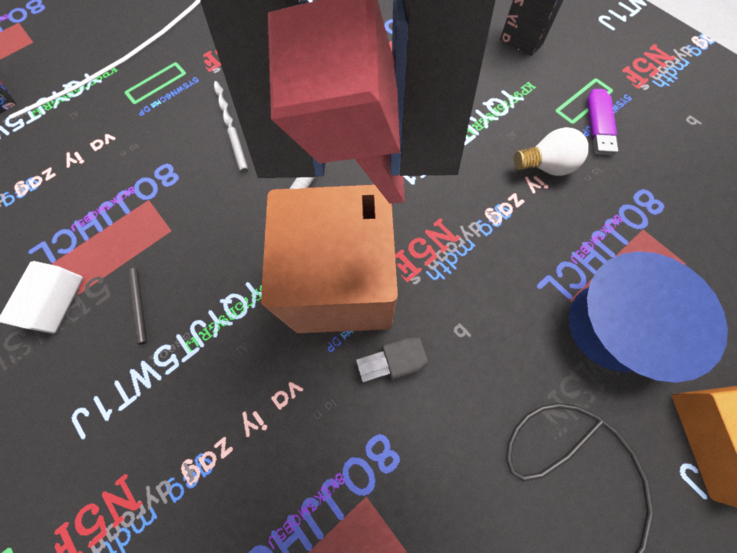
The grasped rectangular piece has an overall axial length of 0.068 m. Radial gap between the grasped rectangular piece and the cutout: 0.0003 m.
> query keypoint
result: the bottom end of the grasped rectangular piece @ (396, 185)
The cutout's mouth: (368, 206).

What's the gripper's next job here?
Swing the grasped rectangular piece's tail end 11.8° right and 17.4° away from the camera, pivoting on its tip. Shift the grasped rectangular piece 0.0103 m left and 0.0148 m away from the camera. Then guide it straight in.
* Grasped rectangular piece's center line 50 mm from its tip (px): (353, 111)
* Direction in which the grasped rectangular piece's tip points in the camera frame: [0.24, 0.03, 0.97]
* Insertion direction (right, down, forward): [0.03, 0.33, 0.94]
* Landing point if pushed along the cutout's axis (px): (392, 237)
